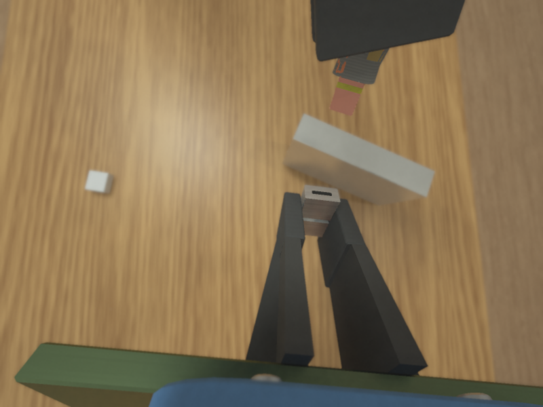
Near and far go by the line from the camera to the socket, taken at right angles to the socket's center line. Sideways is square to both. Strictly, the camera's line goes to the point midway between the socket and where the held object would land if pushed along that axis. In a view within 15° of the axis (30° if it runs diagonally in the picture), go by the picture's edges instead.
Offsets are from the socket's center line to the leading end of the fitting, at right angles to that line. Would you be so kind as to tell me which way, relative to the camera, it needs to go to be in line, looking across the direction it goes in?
Toward the camera
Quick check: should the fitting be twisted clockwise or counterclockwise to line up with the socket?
counterclockwise
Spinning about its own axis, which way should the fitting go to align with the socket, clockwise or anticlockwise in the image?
It should go anticlockwise.
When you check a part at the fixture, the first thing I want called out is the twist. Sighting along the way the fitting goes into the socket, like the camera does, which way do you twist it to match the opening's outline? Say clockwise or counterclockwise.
counterclockwise
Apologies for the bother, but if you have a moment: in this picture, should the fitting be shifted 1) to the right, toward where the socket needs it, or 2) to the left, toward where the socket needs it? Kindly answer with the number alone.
1
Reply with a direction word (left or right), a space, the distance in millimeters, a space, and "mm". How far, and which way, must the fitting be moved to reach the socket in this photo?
right 3.4 mm
